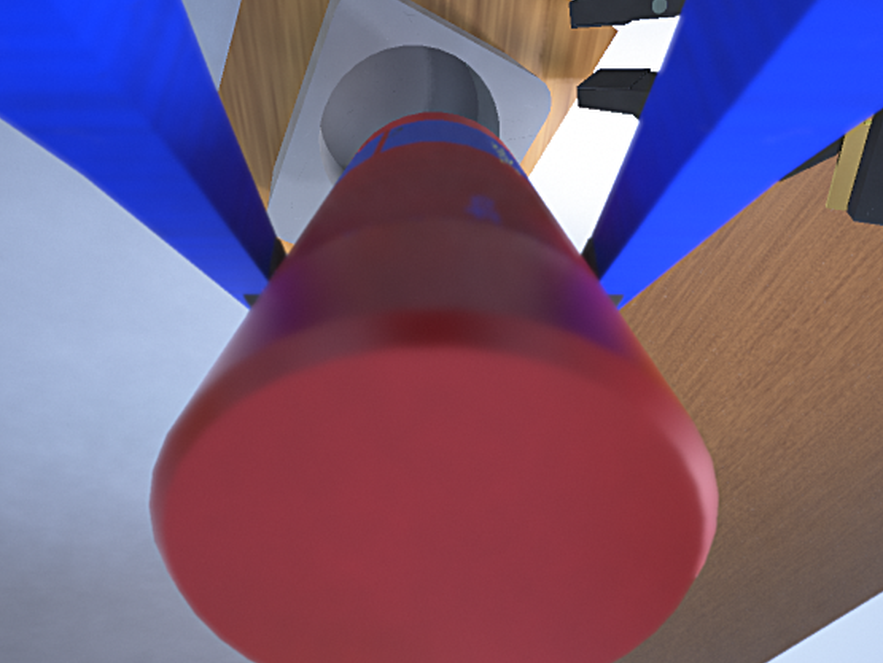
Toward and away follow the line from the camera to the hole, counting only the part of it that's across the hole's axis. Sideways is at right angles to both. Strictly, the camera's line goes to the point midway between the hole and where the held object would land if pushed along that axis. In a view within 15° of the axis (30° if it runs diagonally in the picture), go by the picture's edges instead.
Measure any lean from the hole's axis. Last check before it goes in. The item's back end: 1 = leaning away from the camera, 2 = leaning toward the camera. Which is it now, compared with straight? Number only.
2
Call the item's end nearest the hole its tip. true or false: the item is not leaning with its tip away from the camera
false
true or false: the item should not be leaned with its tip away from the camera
true
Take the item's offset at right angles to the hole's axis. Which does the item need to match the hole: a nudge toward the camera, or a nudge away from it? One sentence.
It needs a nudge toward the camera.
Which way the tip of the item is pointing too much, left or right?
It points too much to the right.
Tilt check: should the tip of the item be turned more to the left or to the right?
left
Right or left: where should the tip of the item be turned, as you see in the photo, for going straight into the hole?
left
